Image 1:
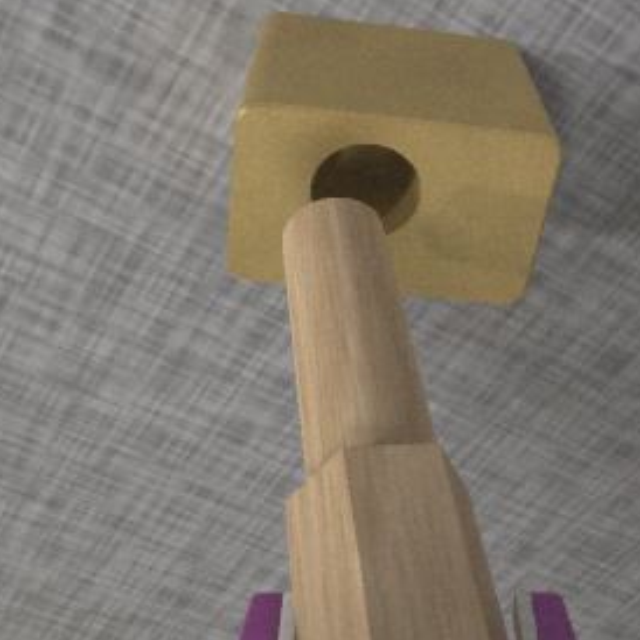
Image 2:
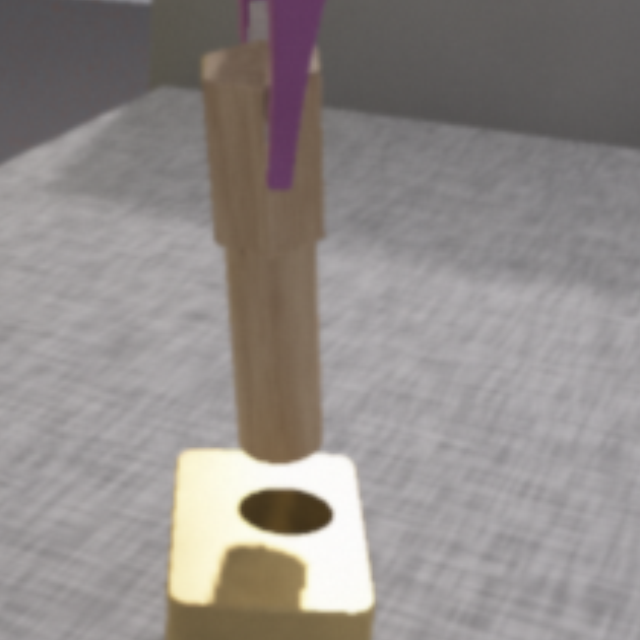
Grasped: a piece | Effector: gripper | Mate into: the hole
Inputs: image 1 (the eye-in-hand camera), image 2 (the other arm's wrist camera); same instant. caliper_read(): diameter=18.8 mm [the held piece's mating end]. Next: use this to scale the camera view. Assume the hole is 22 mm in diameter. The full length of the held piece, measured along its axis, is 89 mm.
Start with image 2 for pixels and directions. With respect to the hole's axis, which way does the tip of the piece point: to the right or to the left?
right
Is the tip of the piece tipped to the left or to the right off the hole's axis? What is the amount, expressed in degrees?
right, 5.1°
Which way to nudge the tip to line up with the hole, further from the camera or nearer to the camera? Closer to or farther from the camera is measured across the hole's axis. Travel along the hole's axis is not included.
nearer
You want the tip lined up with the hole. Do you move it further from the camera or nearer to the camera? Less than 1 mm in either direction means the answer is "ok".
nearer
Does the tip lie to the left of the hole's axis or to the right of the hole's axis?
left
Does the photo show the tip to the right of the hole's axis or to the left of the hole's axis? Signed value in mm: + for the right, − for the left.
-2
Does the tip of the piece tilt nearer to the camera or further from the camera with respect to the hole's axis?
further
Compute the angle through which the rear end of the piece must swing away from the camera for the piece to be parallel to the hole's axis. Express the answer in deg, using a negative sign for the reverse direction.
8.9
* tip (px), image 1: (333, 237)
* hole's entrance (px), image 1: (366, 192)
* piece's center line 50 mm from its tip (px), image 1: (374, 470)
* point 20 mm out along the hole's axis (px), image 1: (367, 250)
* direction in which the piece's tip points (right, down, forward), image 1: [-0.16, -0.58, 0.80]
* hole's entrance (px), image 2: (285, 510)
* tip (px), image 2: (280, 440)
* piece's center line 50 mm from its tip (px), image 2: (269, 243)
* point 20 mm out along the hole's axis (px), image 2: (290, 431)
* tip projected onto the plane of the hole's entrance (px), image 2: (277, 496)
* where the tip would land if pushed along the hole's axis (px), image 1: (334, 197)
